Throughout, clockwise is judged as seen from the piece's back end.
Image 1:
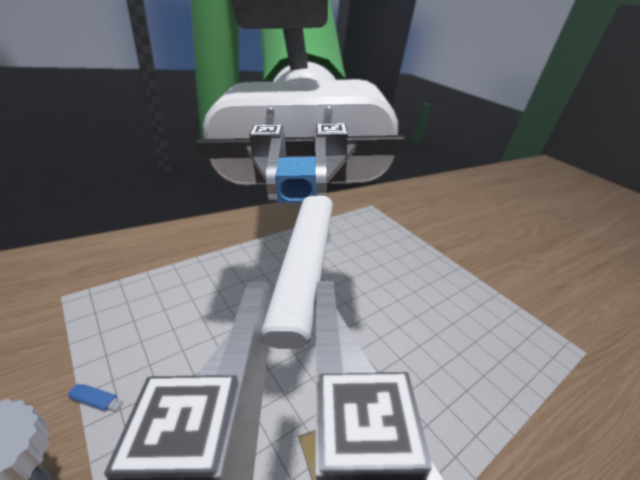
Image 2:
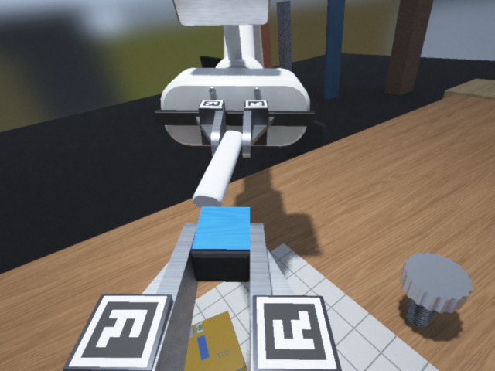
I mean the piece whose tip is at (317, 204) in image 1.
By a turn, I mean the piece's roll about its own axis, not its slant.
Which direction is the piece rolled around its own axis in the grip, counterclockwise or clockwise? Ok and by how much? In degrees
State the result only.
7° counterclockwise
